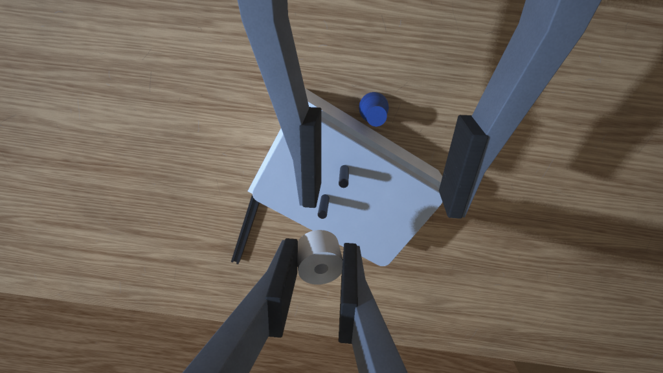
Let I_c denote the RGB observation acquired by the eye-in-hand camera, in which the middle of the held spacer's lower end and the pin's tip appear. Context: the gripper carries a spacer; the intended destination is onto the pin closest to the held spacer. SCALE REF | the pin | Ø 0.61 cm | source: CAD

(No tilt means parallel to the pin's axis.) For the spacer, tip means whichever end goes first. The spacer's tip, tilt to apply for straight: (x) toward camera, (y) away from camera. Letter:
y
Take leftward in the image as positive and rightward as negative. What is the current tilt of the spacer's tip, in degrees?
14°
